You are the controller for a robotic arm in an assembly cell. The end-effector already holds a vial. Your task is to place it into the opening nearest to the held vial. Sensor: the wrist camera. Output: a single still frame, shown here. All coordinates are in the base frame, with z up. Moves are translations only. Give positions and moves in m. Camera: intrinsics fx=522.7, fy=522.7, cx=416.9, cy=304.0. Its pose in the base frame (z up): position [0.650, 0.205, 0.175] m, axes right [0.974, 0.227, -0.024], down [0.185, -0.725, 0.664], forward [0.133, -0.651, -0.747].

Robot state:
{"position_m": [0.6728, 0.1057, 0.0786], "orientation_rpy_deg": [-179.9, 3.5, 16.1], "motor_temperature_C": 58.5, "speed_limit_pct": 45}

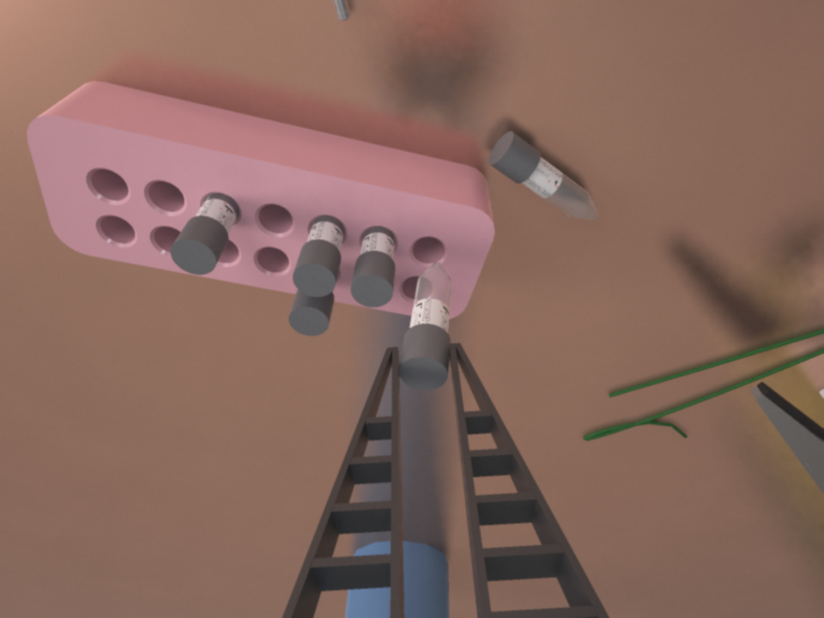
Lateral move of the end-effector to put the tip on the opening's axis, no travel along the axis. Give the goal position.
[0.6707, 0.1024, 0.0786]
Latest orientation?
[-179.9, 3.5, 16.1]
